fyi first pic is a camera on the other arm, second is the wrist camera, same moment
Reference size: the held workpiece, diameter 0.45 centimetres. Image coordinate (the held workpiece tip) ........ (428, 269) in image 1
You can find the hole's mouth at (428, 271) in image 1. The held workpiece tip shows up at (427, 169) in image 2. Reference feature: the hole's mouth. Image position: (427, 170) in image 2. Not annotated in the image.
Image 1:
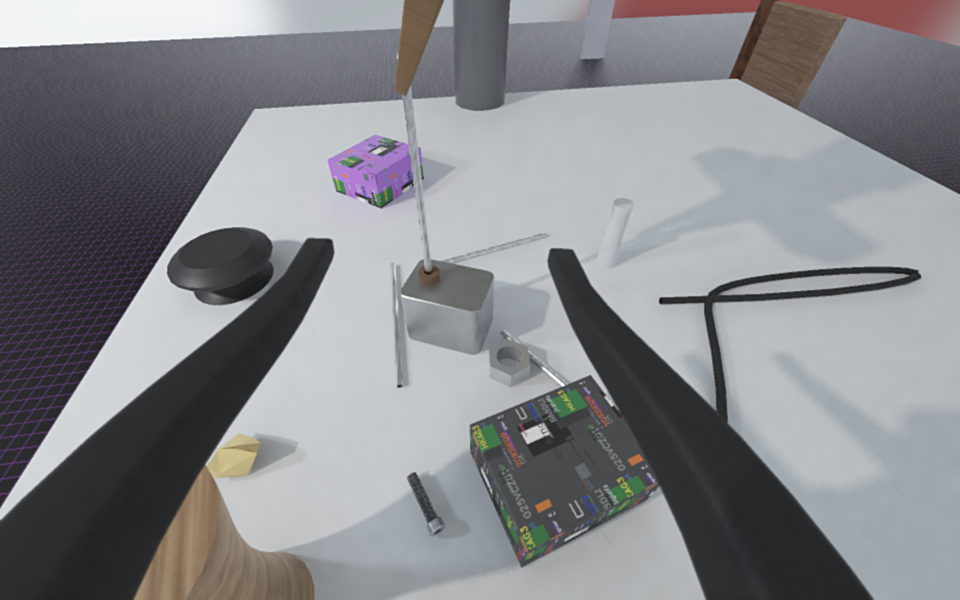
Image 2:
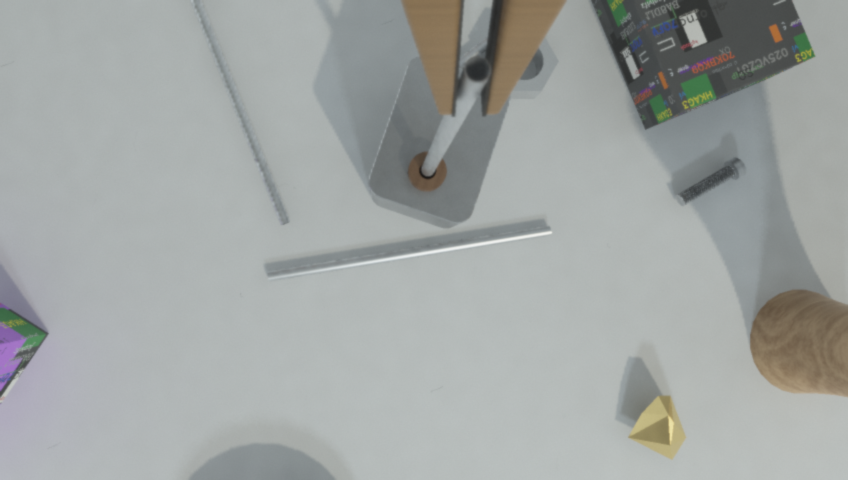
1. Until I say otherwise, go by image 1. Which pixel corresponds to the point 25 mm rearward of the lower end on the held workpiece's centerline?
(424, 238)
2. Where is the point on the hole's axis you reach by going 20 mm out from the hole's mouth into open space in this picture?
(425, 247)
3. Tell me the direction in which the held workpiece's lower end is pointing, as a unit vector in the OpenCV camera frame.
[0.01, 0.70, 0.72]
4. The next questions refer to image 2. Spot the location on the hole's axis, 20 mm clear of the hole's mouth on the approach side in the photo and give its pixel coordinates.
(431, 162)
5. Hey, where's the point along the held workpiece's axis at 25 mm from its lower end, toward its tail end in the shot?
(433, 159)
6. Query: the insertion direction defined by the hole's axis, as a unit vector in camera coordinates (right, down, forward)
[-0.06, 0.03, 1.00]
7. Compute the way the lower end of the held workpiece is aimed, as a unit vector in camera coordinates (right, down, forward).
[-0.06, 0.02, 1.00]
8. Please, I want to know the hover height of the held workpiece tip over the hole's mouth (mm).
2.0
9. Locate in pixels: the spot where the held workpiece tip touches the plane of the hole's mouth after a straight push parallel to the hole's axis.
(427, 170)
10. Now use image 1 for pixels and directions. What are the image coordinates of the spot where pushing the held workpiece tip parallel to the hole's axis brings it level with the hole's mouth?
(428, 271)
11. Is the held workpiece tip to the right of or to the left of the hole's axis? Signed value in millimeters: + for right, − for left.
0.0
